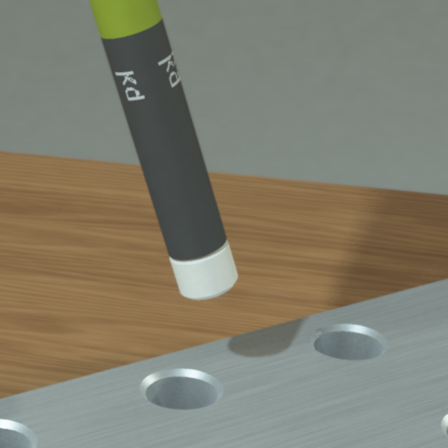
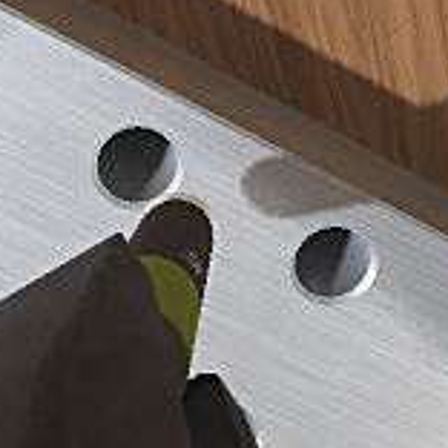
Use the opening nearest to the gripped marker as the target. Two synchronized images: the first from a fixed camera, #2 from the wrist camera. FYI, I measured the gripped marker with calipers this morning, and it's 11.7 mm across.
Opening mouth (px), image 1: [181, 388]
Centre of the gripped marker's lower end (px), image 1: [210, 287]
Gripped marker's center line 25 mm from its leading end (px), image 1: [175, 172]
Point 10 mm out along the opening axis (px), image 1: [183, 344]
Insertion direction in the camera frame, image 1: [0.00, 0.90, 0.43]
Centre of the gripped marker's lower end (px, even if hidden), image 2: [179, 227]
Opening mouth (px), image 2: [137, 167]
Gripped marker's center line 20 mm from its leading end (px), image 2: [170, 250]
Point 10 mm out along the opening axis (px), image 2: [140, 189]
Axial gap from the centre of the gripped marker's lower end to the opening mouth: 20 mm
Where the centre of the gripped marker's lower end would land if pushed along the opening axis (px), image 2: [170, 179]
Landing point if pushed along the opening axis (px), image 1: [206, 379]
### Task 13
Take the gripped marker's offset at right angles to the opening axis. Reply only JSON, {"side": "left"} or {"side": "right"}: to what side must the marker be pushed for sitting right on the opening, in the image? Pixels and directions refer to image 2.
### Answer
{"side": "left"}
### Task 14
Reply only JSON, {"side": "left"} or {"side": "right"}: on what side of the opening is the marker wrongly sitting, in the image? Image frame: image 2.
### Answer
{"side": "right"}
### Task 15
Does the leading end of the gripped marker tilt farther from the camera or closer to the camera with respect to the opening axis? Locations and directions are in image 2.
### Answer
Farther
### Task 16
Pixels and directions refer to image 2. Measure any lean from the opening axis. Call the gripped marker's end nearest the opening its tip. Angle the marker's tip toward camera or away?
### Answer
toward
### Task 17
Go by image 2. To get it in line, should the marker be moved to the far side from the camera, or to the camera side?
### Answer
To the camera side, 3 mm.
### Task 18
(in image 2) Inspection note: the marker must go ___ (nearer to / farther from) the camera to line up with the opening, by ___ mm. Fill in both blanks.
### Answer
Nearer to, 3 mm
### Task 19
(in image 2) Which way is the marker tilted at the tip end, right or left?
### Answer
Right
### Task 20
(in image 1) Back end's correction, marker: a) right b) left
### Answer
a
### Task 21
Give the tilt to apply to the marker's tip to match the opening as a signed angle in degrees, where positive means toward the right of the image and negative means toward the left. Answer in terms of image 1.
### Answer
-17°
